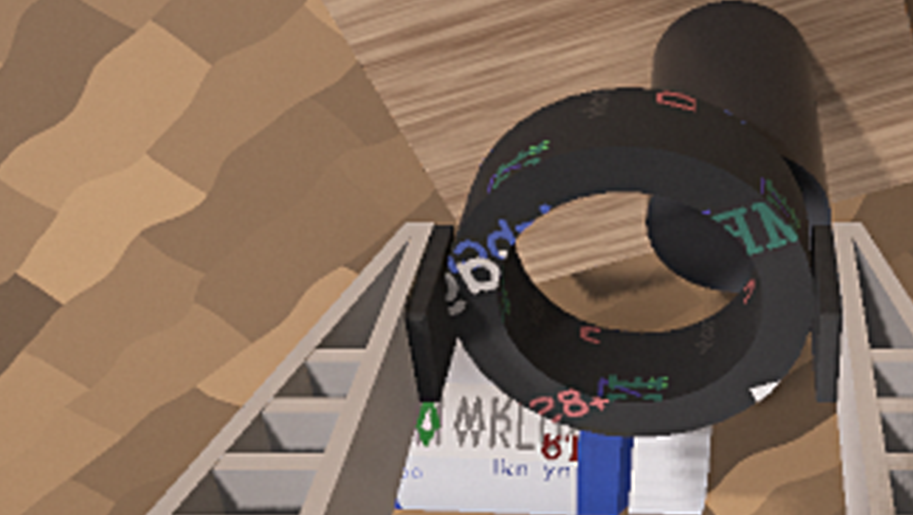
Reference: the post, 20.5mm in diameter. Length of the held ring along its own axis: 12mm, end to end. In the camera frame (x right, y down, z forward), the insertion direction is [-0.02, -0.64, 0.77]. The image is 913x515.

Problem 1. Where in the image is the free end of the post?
(738, 223)
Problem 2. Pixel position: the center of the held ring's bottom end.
(637, 236)
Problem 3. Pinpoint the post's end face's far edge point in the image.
(736, 292)
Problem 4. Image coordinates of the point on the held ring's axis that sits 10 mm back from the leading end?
(631, 293)
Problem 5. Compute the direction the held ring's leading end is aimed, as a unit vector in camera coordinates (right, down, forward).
[0.00, -0.57, 0.82]
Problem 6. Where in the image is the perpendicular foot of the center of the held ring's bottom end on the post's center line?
(739, 244)
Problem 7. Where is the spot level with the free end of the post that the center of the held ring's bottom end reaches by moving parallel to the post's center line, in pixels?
(638, 215)
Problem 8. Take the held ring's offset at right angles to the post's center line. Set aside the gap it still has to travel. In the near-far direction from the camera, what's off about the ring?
It's too near the camera.
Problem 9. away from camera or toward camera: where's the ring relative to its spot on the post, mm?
toward camera, 1.2 mm
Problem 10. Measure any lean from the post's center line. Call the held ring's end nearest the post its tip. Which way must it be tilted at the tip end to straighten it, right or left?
left
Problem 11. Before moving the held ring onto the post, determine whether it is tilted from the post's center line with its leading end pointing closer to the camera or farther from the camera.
Farther
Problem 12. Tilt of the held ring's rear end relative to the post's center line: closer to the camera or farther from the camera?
Closer
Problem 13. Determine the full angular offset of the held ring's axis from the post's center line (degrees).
5.4
